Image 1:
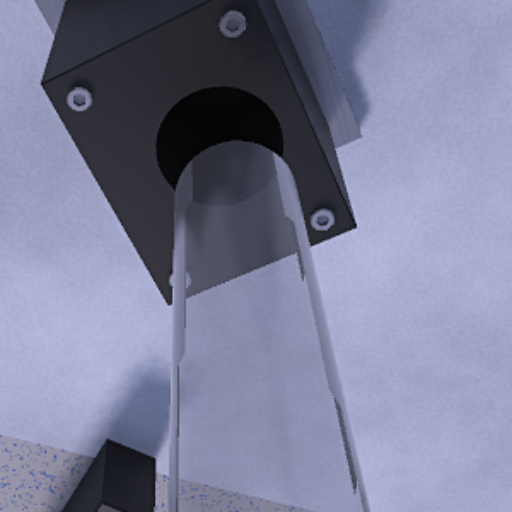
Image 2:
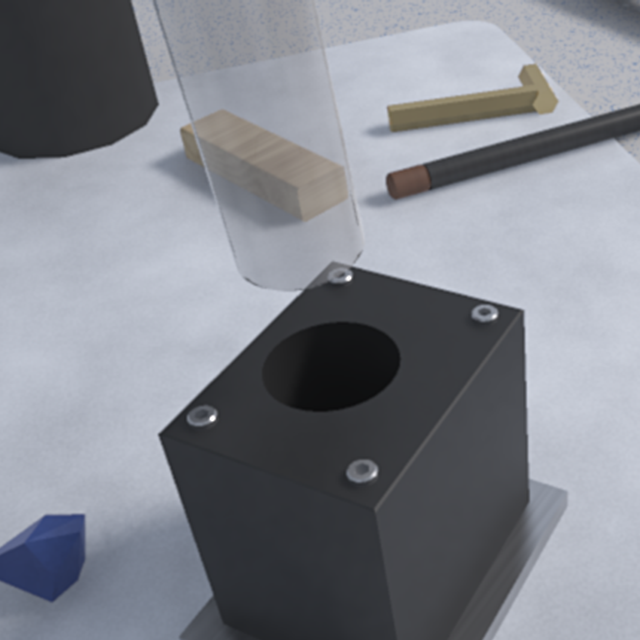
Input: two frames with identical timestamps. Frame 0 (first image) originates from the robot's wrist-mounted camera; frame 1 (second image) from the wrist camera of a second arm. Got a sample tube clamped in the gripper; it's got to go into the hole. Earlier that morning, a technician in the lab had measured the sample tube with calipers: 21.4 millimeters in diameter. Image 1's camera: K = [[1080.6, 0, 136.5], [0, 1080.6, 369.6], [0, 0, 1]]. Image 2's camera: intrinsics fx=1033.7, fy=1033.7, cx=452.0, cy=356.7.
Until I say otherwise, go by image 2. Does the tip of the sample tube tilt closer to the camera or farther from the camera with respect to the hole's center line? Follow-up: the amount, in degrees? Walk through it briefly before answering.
If it were straight, the sample tube would be seen about 57° from end-on
It's seen about 56° from end-on
Its back end leans 57 - 56 = 1° closer to the camera, so its tip points farther from the camera
Answer: farther, 1°
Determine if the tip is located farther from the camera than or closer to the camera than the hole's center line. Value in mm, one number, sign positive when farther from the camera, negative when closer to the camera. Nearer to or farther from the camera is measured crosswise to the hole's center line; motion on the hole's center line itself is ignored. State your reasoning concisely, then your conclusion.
Image 2: tip at [301, 254], hole at [331, 364]
Image 1: tip at [235, 197], hole at [219, 148]
Let g be the gap along the axis, d the offset away from image 2's camera, and s the offset to the right in image 2
s ≈ -1.5 mm
In image 2 it looks 18.6 mm out along the axis: 0.77 g + 0.63 d = 18.6
In image 1 it looks 2.2 mm across the axis (right is positive): 0.87 d - 0.49 s = 2.2
Solving: g = 22.8 mm, d = 1.7 mm
Answer: 1.7
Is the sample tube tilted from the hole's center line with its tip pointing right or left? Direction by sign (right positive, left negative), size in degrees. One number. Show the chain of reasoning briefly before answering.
Tip at [301, 254]
30 mm back along its center line: [258, 87]
If it were straight, that would be at [268, 83]
The difference has a component of 11.3 px left
At about 6.95 px/mm, that's 11.3 / 6.95 = 1.6 mm
Its back end leans asin(1.6 / 30) = 3° that way, so its tip points right
Answer: 3
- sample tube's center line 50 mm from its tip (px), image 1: [249, 340]
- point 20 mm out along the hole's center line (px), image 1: [222, 194]
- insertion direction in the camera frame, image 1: [0.04, -0.58, 0.82]
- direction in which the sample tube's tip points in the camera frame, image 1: [0.04, -0.52, 0.85]
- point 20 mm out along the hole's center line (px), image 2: [314, 272]
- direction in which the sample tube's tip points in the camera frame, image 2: [0.11, 0.74, 0.66]
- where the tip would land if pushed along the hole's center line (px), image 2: [321, 360]
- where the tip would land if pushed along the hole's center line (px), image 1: [230, 145]
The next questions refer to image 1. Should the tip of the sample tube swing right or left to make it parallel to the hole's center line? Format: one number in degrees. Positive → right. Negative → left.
0
